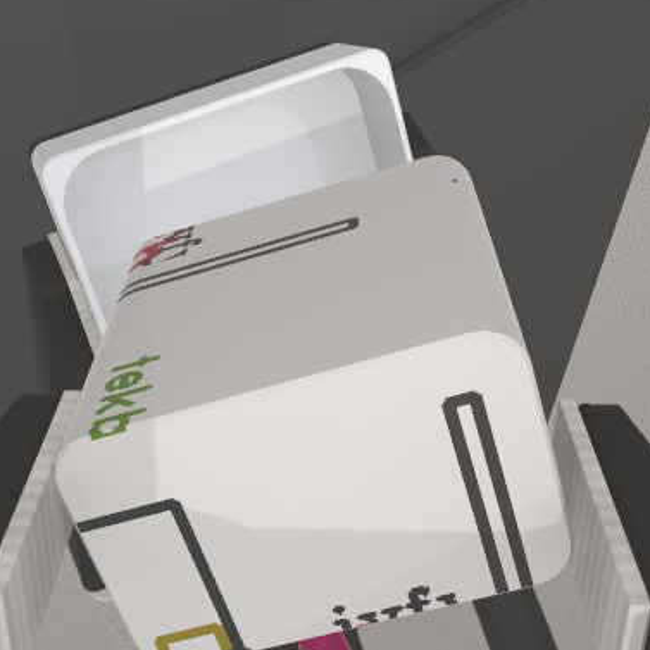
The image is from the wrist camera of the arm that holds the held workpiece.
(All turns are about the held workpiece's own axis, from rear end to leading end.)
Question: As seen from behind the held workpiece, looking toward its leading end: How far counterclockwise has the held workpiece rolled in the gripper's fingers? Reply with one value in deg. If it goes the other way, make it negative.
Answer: +18.1
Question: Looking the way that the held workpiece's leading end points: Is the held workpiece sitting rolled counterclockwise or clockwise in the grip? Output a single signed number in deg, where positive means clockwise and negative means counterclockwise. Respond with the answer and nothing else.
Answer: -18.1
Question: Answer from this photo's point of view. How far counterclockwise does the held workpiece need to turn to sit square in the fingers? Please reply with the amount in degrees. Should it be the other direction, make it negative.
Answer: -18.1
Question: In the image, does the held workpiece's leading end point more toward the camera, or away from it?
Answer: Away
